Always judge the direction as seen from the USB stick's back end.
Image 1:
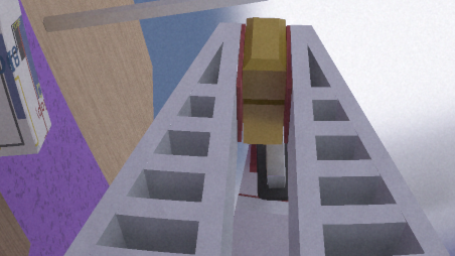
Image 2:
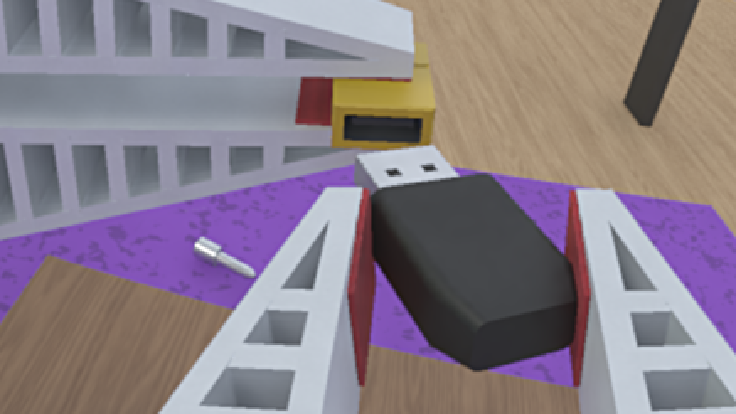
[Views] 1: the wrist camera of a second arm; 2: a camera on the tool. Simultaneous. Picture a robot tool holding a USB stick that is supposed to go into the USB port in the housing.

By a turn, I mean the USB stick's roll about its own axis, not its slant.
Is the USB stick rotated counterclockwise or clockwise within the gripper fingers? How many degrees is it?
9 degrees clockwise
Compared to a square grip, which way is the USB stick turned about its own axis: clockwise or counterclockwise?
Clockwise
